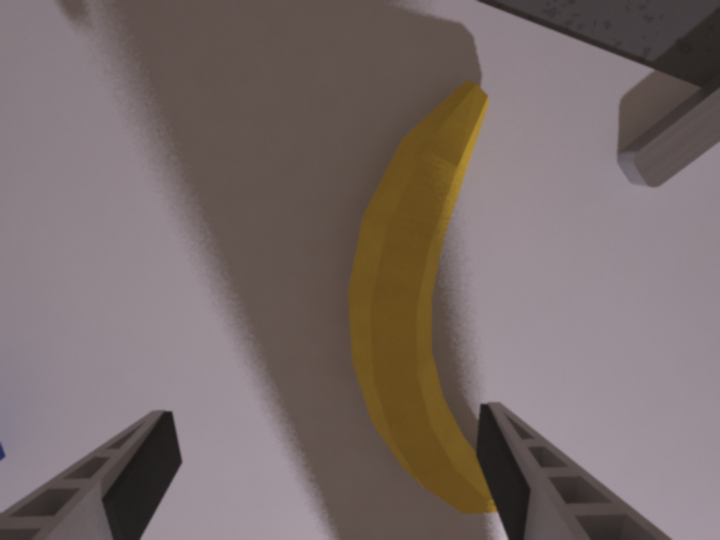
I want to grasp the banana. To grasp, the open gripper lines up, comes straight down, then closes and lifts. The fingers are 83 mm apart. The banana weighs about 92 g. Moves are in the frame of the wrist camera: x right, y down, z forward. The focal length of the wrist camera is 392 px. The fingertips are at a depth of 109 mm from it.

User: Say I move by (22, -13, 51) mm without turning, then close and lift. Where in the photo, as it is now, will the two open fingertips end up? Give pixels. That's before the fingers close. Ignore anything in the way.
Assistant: (290, 352) and (494, 347)

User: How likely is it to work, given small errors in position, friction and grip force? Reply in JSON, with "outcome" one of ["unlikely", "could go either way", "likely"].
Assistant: {"outcome": "likely"}
